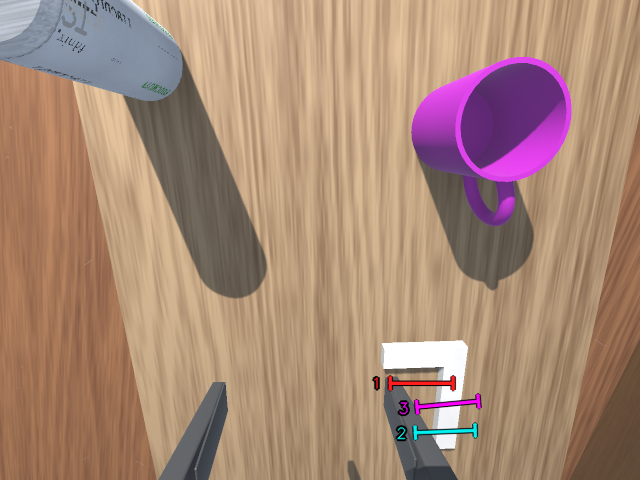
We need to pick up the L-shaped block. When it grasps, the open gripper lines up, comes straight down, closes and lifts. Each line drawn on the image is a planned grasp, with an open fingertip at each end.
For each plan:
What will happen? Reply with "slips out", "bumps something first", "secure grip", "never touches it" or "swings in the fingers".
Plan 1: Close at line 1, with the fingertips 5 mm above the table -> bumps something first
